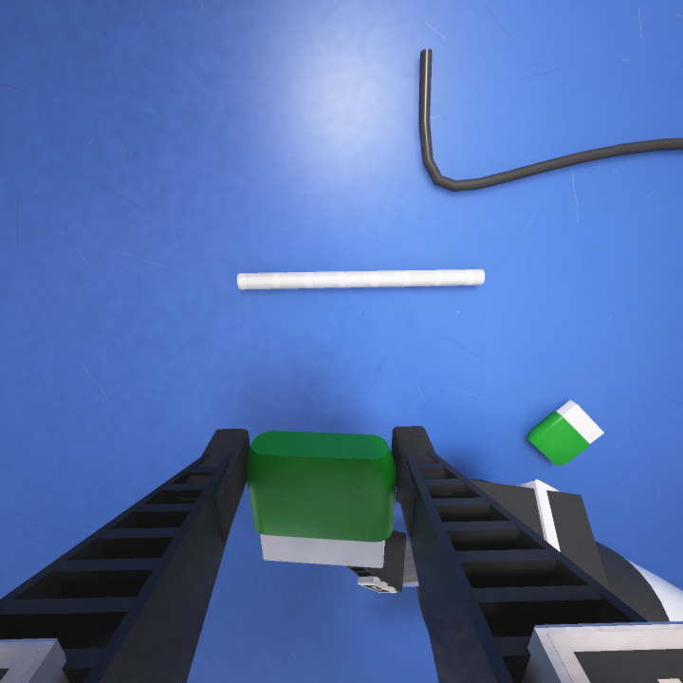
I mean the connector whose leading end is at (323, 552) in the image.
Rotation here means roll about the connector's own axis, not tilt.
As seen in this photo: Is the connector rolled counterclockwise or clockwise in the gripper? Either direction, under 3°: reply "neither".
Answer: clockwise
